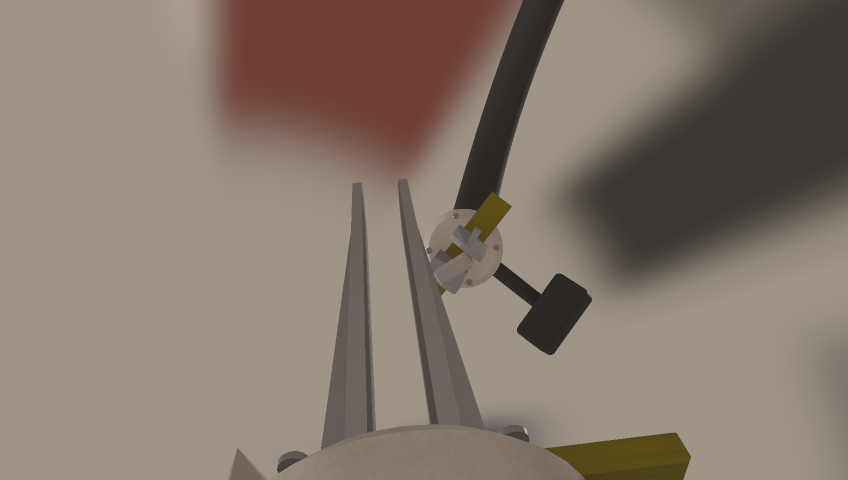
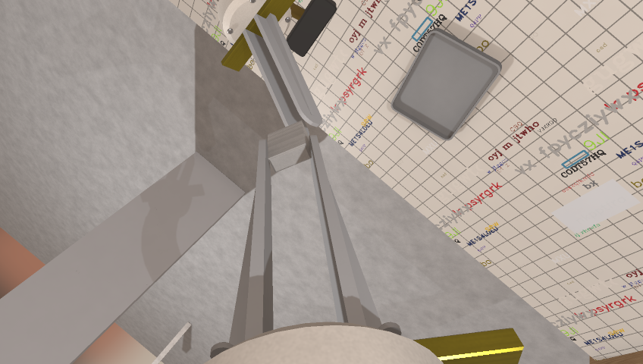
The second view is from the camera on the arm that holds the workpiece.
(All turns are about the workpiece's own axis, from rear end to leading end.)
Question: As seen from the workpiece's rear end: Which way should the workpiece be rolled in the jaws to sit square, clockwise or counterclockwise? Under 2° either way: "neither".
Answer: clockwise
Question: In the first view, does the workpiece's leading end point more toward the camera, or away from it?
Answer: toward
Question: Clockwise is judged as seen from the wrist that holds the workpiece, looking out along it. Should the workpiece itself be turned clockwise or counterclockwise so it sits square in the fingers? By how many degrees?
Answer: clockwise, 19°
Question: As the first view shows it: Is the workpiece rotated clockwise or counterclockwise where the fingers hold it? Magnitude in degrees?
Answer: clockwise, 19°
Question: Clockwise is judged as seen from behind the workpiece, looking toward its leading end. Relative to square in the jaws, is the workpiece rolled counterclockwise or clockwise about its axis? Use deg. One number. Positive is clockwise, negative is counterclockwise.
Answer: -19
